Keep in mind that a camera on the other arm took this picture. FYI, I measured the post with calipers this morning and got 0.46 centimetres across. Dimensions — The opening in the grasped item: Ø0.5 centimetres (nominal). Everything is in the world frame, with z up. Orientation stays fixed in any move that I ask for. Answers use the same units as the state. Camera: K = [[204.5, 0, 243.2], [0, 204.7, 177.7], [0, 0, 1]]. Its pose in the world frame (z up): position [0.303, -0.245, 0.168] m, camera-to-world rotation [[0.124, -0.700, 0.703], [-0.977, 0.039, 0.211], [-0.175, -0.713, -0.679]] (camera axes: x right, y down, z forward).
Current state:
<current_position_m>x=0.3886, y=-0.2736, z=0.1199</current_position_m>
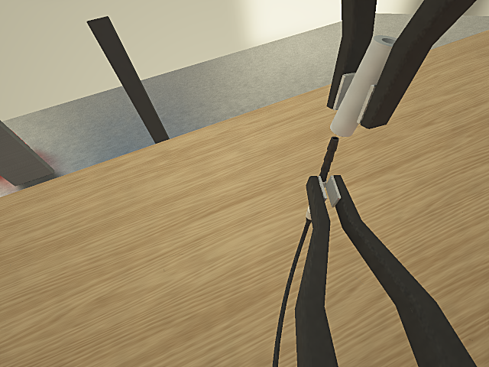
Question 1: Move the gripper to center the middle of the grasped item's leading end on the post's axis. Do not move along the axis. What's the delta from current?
x=0.0012, y=0.0010, z=0.0001
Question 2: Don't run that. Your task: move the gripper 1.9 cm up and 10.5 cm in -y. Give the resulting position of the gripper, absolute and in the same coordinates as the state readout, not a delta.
x=0.3886, y=-0.3786, z=0.1389
